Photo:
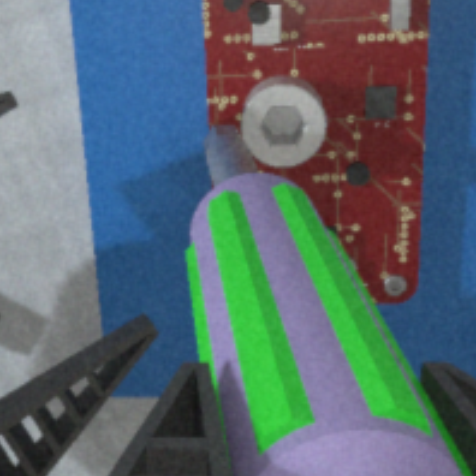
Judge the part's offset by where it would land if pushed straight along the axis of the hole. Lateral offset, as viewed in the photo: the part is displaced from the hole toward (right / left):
Left
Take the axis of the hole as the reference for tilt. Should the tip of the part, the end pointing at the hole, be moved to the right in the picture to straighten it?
Yes
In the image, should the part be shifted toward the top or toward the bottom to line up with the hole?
Toward the top
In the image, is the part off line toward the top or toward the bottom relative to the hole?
Toward the bottom
